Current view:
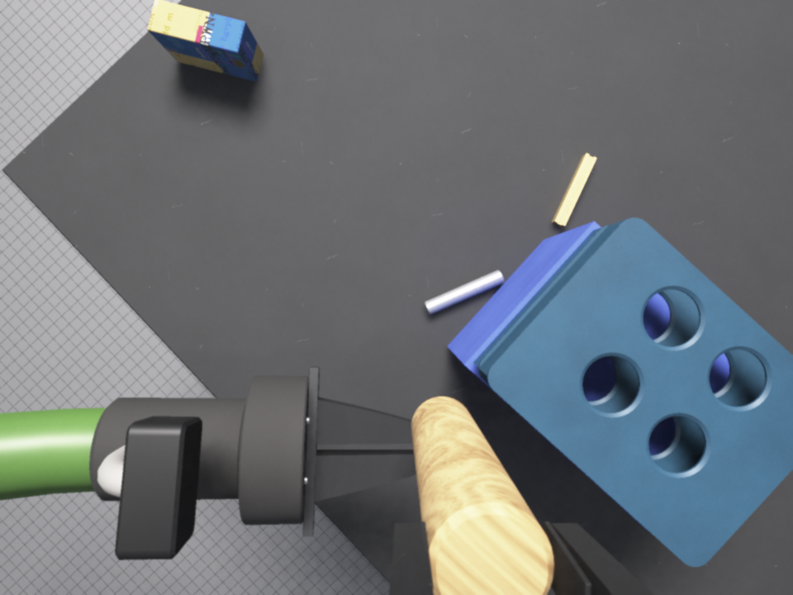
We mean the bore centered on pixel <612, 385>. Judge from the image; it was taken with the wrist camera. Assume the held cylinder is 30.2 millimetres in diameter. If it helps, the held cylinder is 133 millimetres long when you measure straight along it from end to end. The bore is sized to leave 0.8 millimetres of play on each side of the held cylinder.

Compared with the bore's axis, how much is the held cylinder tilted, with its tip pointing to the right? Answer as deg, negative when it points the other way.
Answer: 0
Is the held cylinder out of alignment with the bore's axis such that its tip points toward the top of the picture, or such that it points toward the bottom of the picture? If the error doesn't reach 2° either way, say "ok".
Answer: ok
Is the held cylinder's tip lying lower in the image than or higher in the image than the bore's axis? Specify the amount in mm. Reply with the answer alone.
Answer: lower, 15.5 mm
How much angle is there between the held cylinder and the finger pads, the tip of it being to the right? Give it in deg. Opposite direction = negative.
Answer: 0
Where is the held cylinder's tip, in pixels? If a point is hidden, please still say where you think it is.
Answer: (441, 426)
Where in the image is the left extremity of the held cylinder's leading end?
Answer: (415, 426)
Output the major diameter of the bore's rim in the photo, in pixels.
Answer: 58 px
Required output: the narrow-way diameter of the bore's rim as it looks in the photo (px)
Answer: 57 px
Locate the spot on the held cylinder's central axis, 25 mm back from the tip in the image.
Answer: (446, 440)
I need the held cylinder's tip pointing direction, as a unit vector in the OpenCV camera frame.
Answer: [0.00, 0.00, 1.00]
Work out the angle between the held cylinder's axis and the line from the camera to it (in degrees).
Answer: 15°
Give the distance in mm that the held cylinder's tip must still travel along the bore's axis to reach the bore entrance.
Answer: 27.5 mm
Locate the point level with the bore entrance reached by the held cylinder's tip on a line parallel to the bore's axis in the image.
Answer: (437, 413)
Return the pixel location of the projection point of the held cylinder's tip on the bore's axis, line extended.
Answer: (635, 395)
